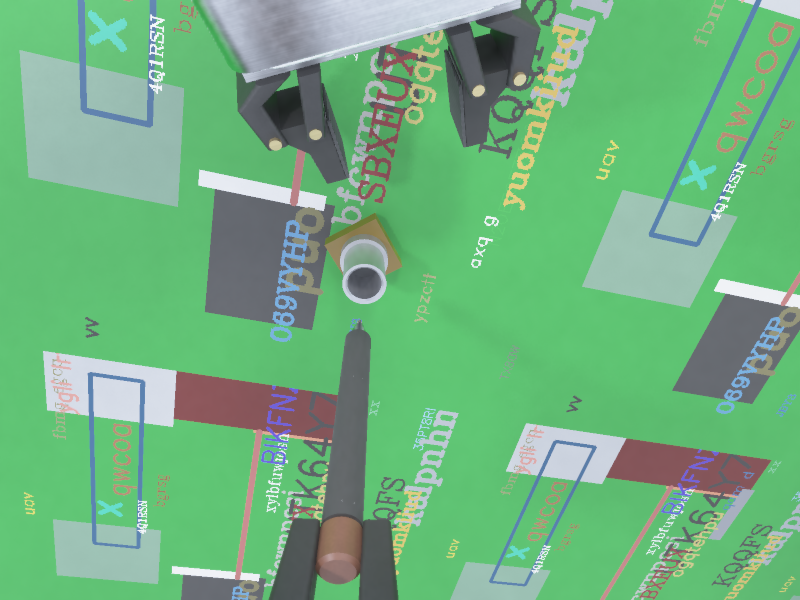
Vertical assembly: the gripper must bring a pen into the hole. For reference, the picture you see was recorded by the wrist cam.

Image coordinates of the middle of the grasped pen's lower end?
(359, 320)

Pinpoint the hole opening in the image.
(364, 284)

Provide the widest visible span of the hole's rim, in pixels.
34 px

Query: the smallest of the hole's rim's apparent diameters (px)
31 px

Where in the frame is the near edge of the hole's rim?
(364, 268)

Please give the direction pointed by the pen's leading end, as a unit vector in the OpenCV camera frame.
[-0.02, -0.45, 0.89]

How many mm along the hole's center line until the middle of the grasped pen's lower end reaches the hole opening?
24.3 mm

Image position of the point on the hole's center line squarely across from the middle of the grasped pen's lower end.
(364, 308)

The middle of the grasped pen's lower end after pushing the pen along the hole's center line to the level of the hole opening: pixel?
(359, 295)

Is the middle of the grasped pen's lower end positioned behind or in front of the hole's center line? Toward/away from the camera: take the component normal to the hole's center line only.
behind

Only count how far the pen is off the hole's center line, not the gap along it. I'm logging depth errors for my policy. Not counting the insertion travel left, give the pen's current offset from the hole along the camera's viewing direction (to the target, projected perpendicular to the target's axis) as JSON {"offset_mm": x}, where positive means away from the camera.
{"offset_mm": 5.8}

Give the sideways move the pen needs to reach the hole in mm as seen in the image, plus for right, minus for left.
+2.1 mm

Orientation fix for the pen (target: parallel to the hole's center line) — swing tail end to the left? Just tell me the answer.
no

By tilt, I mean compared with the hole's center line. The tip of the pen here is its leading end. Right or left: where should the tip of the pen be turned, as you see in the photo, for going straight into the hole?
left
